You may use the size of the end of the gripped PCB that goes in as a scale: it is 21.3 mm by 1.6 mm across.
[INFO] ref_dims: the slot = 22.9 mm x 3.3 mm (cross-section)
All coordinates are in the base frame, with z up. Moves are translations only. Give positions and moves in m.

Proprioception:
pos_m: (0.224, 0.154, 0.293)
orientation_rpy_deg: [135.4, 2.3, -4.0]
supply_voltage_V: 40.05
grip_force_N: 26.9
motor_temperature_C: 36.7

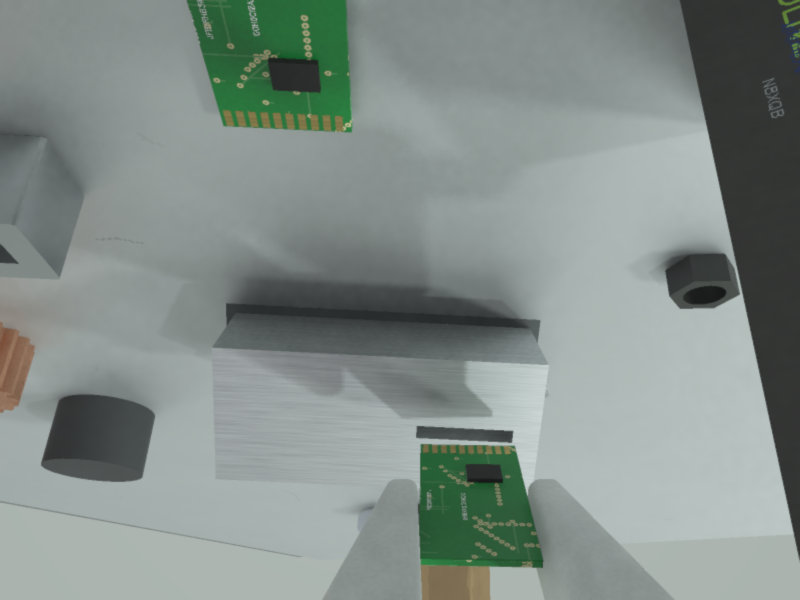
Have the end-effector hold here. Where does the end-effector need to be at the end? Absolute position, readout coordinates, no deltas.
(0.224, 0.154, 0.293)

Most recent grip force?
26.9 N
